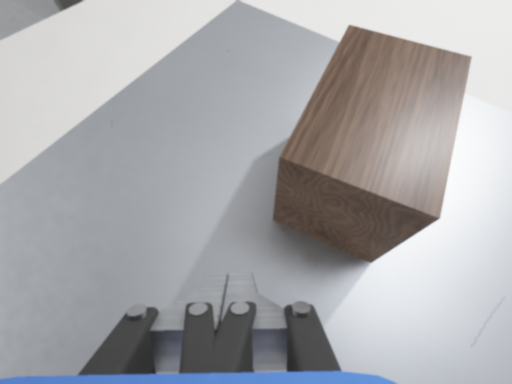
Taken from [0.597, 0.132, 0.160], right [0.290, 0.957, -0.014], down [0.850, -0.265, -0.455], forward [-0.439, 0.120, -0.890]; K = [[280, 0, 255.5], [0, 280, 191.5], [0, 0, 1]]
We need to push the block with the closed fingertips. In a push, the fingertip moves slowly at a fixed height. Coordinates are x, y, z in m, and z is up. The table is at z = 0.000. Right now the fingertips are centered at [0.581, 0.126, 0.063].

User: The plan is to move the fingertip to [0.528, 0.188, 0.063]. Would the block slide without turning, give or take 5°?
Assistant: No

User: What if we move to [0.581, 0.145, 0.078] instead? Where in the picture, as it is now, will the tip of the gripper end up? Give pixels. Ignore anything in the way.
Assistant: [287, 261]

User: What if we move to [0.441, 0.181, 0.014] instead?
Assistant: [261, 83]
